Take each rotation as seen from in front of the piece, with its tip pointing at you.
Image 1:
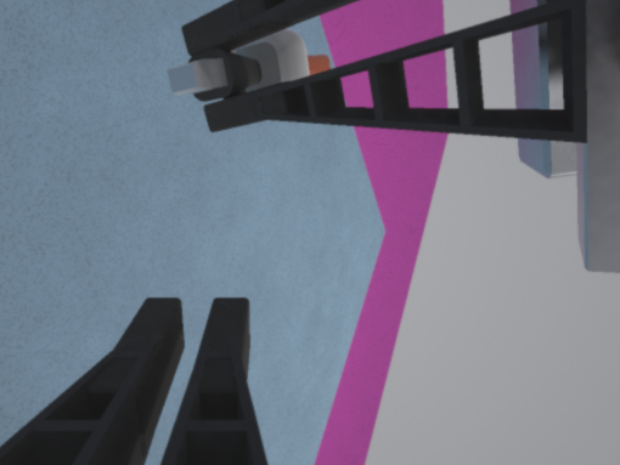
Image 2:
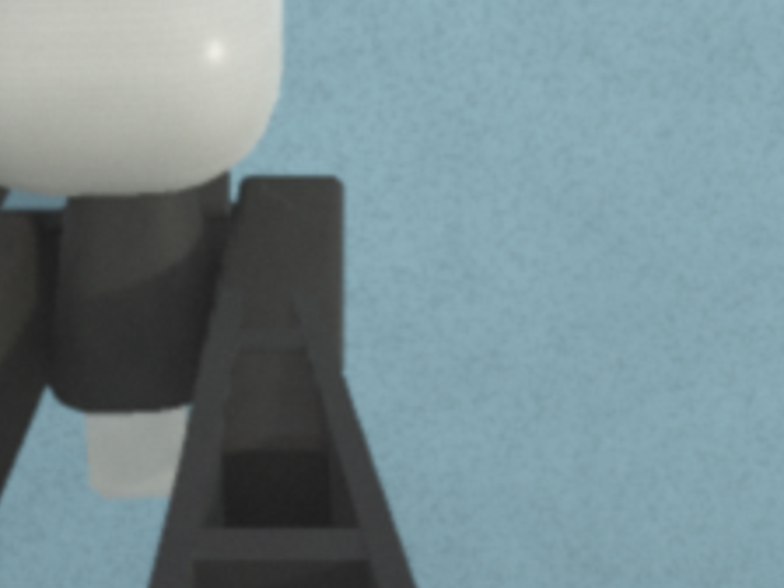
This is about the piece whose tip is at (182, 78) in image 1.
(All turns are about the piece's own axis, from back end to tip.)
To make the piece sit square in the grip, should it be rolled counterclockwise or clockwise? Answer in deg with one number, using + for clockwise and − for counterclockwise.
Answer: -4
